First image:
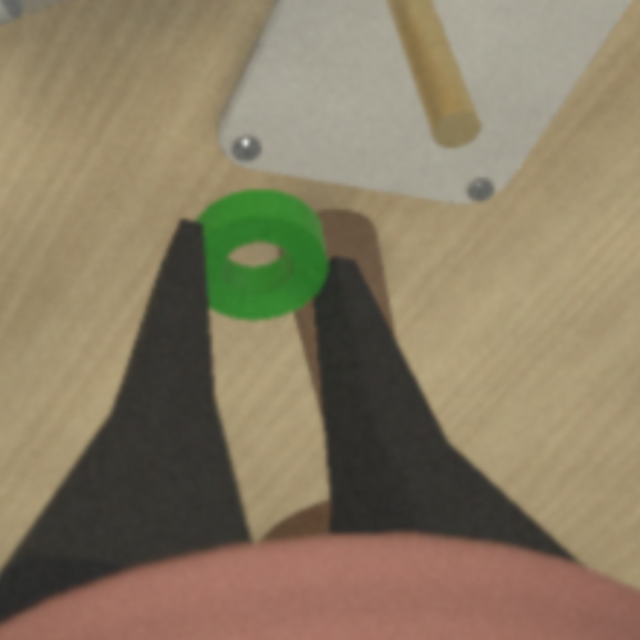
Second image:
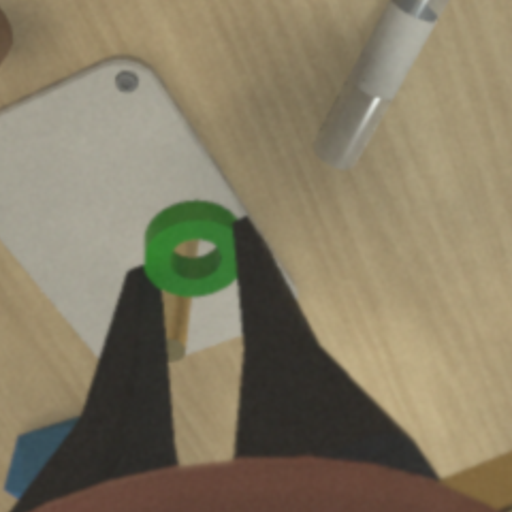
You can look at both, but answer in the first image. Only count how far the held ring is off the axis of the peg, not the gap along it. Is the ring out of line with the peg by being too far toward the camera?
No

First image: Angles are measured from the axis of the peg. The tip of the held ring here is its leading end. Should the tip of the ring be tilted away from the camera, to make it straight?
No

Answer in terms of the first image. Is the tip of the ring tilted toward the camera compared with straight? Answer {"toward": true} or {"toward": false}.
{"toward": false}

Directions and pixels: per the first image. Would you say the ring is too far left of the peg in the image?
Yes

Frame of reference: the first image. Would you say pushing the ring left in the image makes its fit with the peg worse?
Yes
